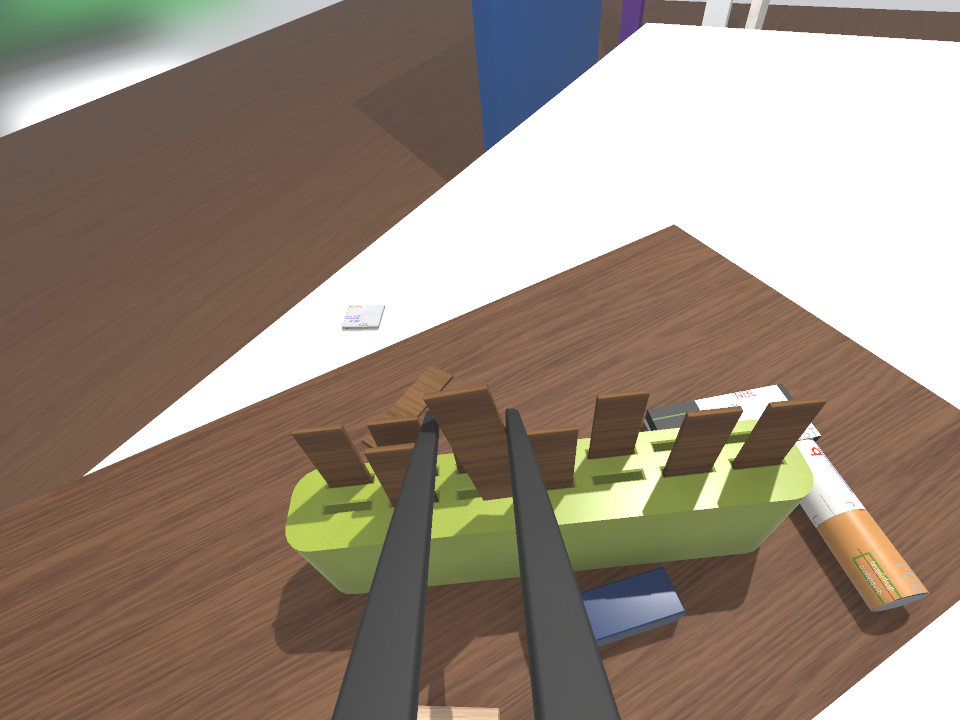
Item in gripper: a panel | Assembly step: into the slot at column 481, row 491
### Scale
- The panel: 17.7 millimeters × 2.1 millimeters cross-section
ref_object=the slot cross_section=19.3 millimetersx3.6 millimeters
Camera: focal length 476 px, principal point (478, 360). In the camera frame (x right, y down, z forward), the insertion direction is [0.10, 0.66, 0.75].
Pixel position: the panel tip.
(506, 495)
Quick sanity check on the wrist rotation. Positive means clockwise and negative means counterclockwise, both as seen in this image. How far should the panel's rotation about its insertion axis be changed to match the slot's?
-3°
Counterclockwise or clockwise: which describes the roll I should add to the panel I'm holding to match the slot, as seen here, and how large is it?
Counterclockwise, 3°.
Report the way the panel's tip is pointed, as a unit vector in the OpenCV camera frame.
[0.26, 0.63, 0.73]
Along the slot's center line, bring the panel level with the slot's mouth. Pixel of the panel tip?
(508, 506)
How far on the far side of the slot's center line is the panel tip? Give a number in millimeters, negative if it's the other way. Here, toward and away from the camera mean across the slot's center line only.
-7.8
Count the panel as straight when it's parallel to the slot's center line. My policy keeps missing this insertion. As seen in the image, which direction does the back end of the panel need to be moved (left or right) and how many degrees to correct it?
Right, 9 degrees
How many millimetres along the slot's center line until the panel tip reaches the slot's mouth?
9.7 mm
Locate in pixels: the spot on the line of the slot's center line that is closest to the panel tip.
(479, 480)
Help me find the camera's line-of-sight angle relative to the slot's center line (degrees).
26 deg
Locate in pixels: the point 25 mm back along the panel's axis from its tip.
(490, 463)
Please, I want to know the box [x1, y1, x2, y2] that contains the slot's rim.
[457, 485, 506, 498]
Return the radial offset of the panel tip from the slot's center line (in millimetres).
12.2 mm
